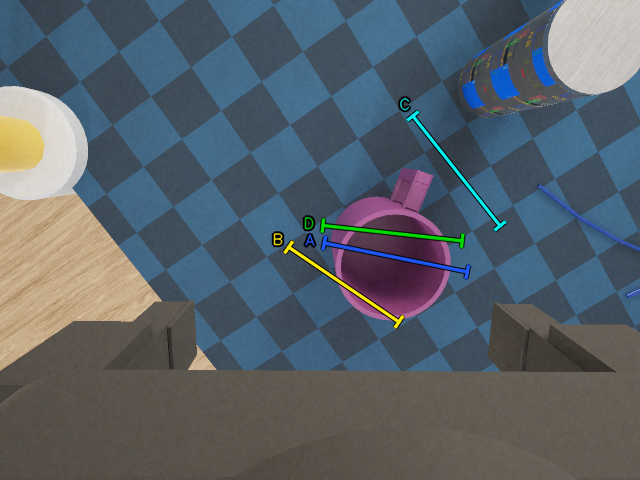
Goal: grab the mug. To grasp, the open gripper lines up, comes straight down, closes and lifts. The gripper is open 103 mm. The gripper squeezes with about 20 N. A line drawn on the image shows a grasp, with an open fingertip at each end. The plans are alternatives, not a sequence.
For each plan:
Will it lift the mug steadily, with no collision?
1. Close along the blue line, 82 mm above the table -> Yes.
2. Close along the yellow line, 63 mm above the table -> No.
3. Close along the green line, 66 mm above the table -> Yes.
